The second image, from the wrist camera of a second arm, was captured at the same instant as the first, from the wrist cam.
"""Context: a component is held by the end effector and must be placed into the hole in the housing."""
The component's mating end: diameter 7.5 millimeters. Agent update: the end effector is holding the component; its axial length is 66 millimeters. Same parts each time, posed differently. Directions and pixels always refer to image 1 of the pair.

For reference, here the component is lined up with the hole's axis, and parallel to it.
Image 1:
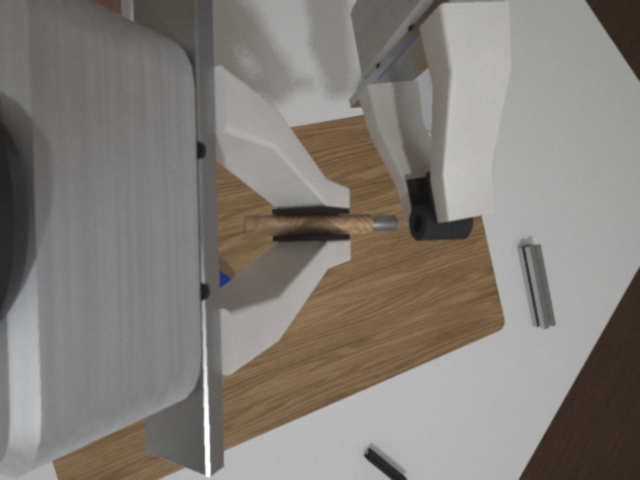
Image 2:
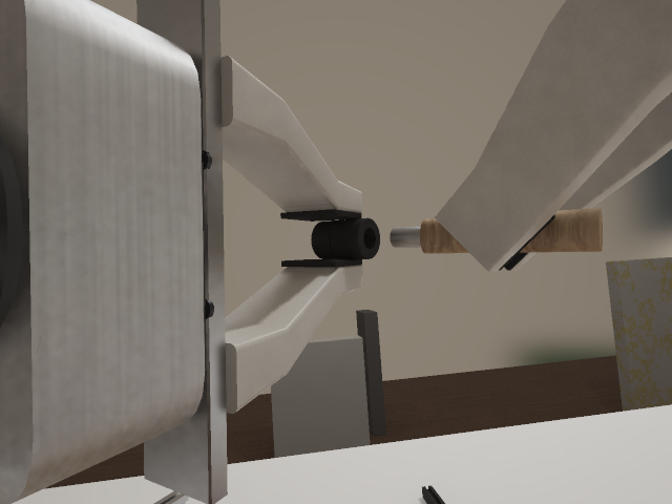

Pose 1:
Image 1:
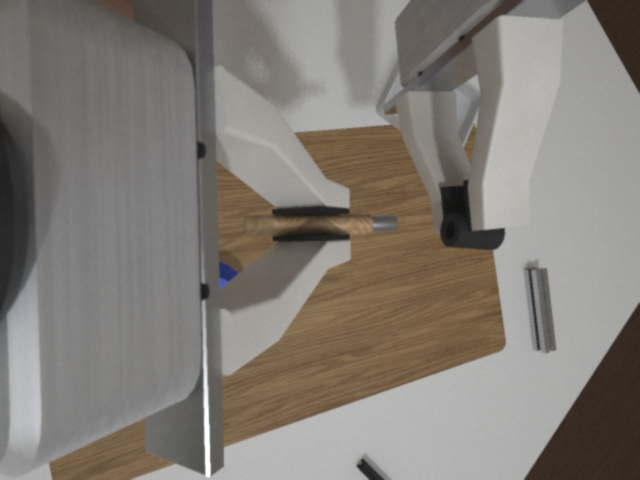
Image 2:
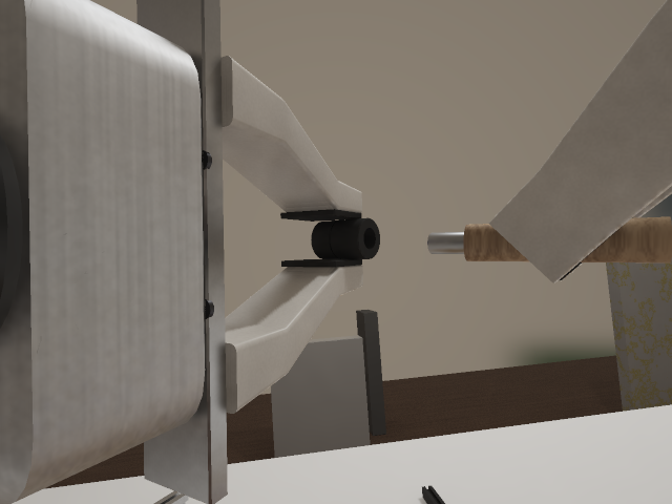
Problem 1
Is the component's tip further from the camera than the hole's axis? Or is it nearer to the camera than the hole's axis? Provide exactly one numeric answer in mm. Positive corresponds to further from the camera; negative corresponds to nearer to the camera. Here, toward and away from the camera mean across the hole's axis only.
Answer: +3

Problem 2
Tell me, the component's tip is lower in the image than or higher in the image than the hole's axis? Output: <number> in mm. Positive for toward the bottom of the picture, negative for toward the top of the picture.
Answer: -1

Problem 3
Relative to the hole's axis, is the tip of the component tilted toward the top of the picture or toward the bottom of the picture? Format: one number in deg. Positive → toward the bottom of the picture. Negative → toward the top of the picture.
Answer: -5

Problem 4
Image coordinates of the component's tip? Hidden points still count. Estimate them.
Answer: [394, 223]

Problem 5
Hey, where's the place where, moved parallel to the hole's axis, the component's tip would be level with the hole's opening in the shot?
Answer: [446, 227]

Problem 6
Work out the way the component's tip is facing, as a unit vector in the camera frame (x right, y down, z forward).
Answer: [0.96, -0.02, 0.26]

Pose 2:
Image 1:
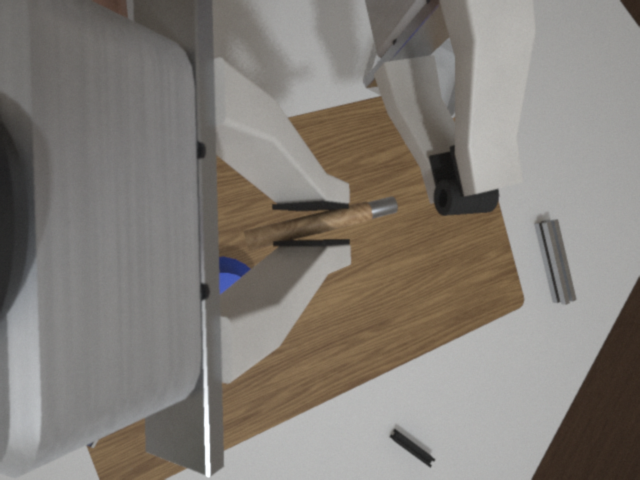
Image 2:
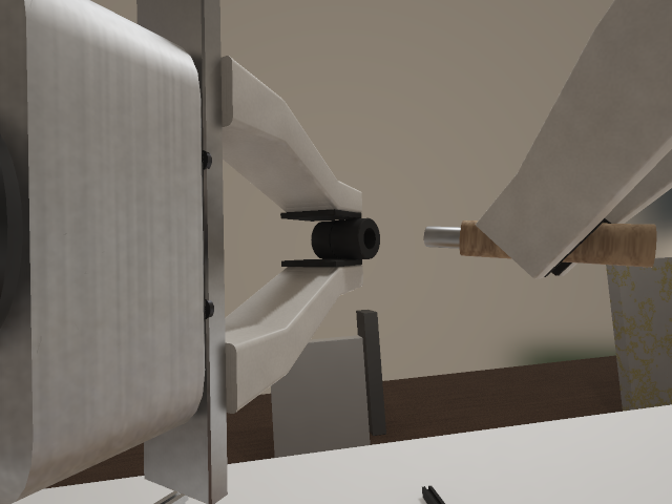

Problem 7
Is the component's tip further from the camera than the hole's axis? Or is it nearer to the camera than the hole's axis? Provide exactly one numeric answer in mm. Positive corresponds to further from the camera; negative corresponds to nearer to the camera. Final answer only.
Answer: 0

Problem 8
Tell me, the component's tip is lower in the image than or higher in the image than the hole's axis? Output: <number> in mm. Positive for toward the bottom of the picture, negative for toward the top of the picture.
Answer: +1

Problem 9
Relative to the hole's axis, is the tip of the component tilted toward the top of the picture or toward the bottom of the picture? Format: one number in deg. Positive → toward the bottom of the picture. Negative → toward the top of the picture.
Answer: -10

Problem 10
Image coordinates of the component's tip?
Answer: [394, 204]

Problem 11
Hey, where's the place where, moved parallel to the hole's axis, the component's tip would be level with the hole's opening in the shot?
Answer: [442, 201]

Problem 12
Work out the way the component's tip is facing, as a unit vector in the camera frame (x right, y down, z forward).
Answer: [0.96, -0.24, 0.16]

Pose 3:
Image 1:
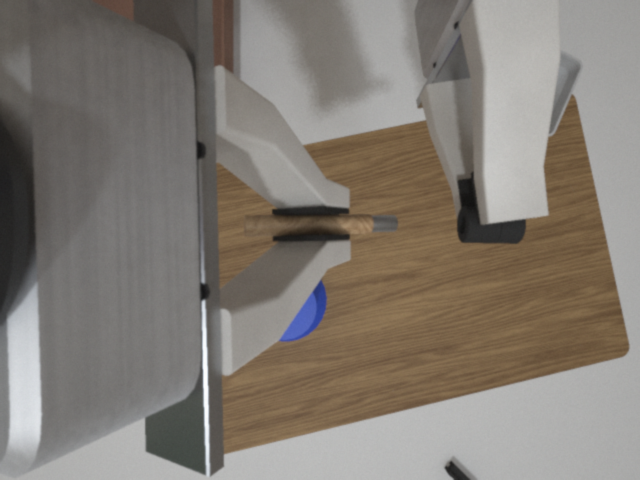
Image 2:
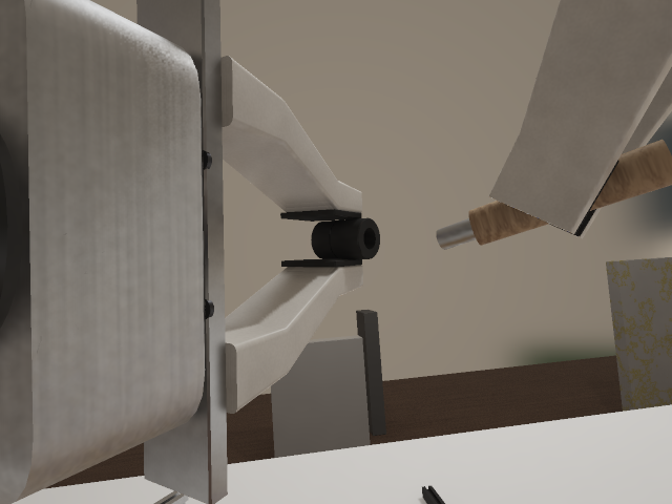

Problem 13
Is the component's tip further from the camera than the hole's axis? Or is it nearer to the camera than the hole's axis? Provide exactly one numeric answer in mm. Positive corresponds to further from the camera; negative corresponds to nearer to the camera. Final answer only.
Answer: +1

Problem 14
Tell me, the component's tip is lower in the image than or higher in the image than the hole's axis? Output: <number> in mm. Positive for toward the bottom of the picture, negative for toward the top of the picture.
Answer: 0

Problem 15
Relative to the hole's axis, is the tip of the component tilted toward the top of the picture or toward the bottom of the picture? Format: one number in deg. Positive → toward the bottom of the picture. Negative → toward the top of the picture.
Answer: -2

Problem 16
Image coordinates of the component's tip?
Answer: [394, 223]

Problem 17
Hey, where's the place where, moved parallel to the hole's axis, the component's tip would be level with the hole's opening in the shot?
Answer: [461, 224]

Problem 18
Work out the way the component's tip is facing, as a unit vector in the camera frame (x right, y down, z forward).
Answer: [0.96, -0.02, 0.26]
